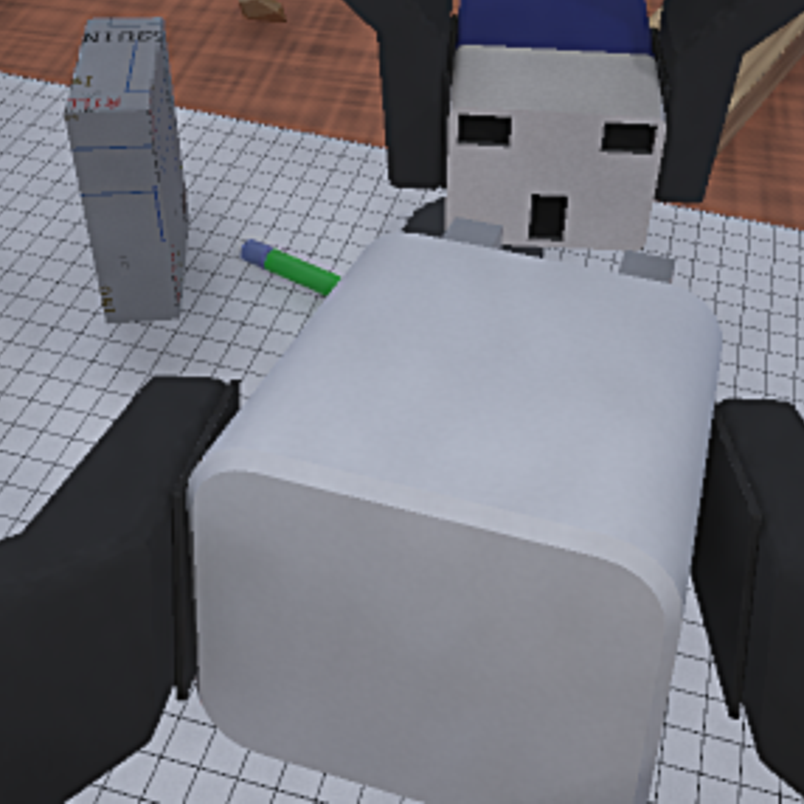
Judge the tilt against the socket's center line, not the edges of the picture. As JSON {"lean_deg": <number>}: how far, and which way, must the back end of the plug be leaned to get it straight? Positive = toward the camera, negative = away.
{"lean_deg": -15.2}

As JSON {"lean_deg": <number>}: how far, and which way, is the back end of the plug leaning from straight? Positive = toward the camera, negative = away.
{"lean_deg": 15.2}

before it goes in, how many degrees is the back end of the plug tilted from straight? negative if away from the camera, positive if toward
+15.2°

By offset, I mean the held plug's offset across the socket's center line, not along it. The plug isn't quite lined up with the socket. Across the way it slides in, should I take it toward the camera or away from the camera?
away

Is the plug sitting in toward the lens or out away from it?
in

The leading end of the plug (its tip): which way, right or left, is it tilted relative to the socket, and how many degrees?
Right, 13.0°

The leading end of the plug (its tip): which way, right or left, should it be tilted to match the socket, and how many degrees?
Left, 13.0°
